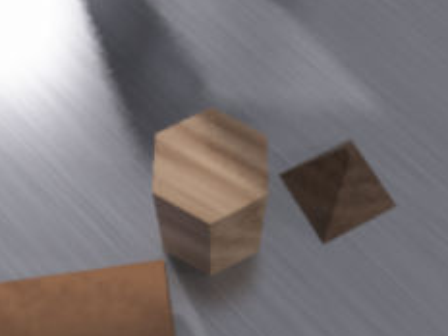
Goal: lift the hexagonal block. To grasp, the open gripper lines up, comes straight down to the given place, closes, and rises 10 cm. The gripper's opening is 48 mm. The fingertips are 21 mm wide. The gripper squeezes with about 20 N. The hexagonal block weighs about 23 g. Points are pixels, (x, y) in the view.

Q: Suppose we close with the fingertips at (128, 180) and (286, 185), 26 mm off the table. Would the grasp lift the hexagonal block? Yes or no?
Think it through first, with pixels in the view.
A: Way in: clear.
The fingers overlap it by 18 mm from their tips.
Width at the pads: 31 mm
Once gripped, the pads press on it head-on.
Weight: about 23 g
Center of mass: (211, 196), 3 mm horizontally from the middle of where it's gripped
The pads can hold that.
Answer: Yes
